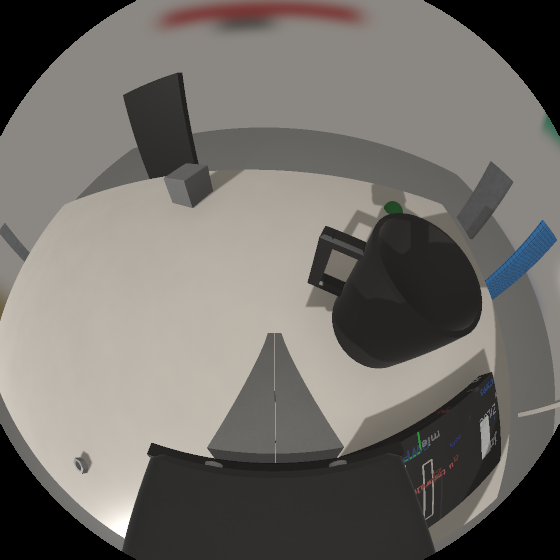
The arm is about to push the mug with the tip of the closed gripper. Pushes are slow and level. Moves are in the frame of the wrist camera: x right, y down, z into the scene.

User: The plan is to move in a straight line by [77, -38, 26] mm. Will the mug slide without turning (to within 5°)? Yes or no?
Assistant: No

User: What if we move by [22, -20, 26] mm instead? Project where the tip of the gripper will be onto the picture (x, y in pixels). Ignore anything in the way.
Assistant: [305, 303]

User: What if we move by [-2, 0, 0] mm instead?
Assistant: [271, 341]
